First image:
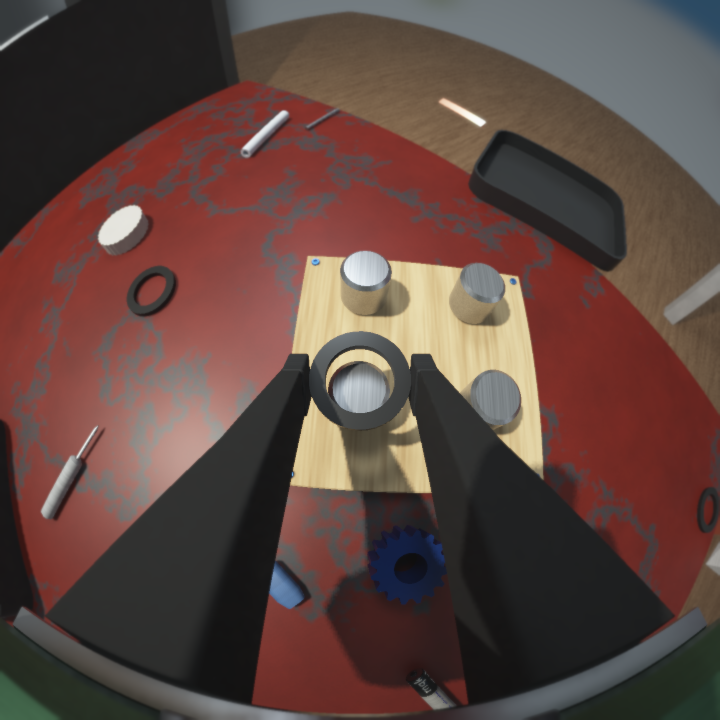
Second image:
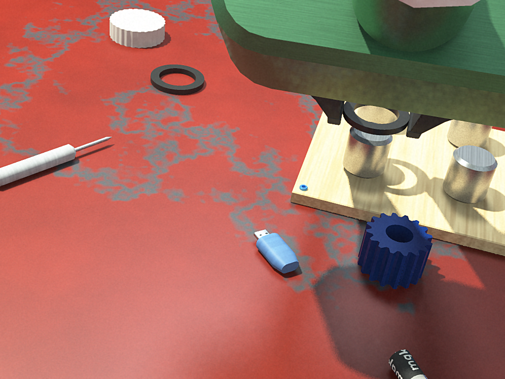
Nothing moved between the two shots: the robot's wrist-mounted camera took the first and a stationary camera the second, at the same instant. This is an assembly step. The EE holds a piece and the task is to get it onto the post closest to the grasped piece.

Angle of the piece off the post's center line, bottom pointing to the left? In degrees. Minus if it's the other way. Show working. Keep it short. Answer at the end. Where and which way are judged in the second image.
Bottom at (375, 117)
10 mm back along its center line: (378, 102)
If it were straight, that would be at (379, 102)
The difference has a component of 0.6 px to the left
At about 1.77 px/mm, that's 0.6 / 1.77 = 0.3 mm
Its rear end leans asin(0.3 / 10) = 2° that way, so its bottom points to the right
Final answer: -2
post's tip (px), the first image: (359, 388)
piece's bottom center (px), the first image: (360, 381)
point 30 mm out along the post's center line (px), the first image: (362, 361)
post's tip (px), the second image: (371, 131)
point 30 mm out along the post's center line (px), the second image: (383, 85)
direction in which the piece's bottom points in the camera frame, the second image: [-0.07, 0.79, 0.61]
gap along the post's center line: 9.4 mm
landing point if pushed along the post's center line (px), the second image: (371, 131)
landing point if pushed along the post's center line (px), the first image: (359, 388)
